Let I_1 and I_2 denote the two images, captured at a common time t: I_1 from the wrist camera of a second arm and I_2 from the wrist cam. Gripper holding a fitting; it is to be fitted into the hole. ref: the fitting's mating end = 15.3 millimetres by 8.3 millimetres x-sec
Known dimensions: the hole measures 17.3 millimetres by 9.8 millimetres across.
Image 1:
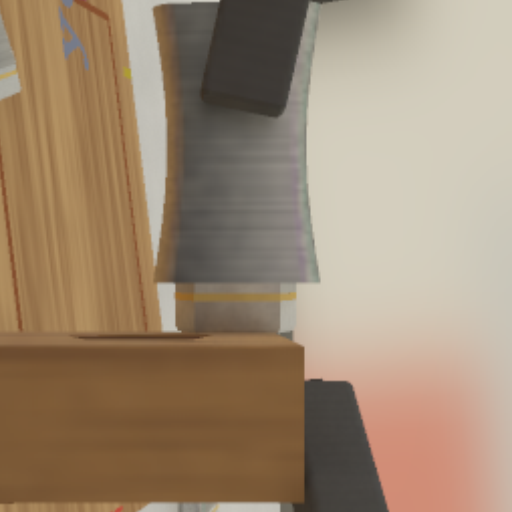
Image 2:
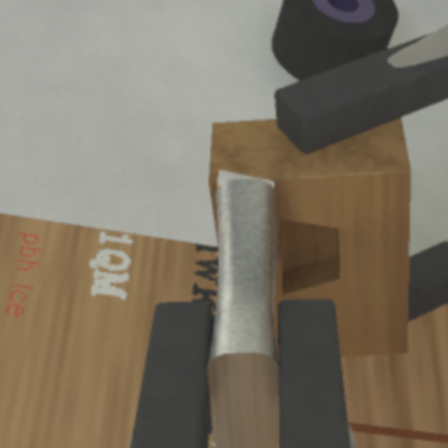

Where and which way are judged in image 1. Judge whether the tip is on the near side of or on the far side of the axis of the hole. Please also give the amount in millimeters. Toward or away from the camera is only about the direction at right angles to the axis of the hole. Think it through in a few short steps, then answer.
Image 1: tip at (236, 331), hole at (139, 337)
Image 2: tip at (247, 205), hole at (310, 256)
Let g be the gap along the axis, d the offset away from image 1's camera, and s the offset to the right in image 1
s ≈ 11.5 mm
In image 1 it looks 0.6 mm out along the axis: 1.0 g + 0.05 d = 0.6
In image 2 it looks -9.3 mm across the axis (right is positive): -1.0 d + 0.03 s = -9.3
Solving: g = 0.1 mm, d = 9.6 mm
=> far side, 9.6 mm
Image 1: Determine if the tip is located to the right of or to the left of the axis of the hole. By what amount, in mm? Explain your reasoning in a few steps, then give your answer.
Tip at (236, 331), hole at (139, 337)
Gap along the axis ≈ 0.1 mm
Pushed straight in, it lands at (236, 333)
Its miss has a component of 96.8 px right
Scale that way ≈ 8.4 px/mm
Offset = 96.8 / 8.4 = 11.5 mm
=> right, 11.5 mm
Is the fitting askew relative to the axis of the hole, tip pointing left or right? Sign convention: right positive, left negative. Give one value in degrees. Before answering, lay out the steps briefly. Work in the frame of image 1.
Tip at (236, 331)
20 mm back along its center line: (236, 169)
If it were straight, that would be at (236, 169)
The difference has a component of 0.0 px right
At about 8.17 px/mm, that's 0.0 / 8.17 = 0.0 mm
Its back end leans asin(0.0 / 20) = 0° that way
=> 0
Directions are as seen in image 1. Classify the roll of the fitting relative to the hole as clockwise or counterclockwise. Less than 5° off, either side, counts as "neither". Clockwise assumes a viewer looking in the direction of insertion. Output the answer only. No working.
neither
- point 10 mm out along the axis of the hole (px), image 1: (139, 250)
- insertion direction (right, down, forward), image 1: [0.00, 1.00, 0.02]
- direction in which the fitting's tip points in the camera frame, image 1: [0.00, 1.00, 0.02]
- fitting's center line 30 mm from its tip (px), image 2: (245, 350)
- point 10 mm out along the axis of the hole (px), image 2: (312, 300)
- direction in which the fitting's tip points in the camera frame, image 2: [-0.01, -0.65, 0.76]
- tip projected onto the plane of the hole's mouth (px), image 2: (247, 205)
